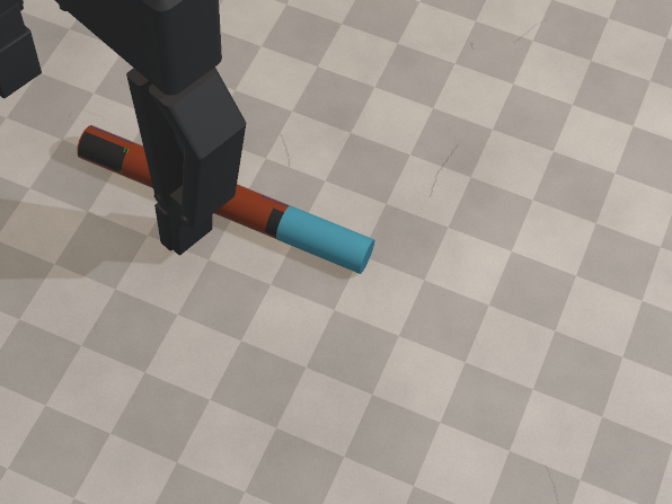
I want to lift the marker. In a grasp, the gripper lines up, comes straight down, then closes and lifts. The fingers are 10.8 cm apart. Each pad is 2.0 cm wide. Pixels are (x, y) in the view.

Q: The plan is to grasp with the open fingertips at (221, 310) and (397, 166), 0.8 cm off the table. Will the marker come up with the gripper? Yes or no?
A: Yes
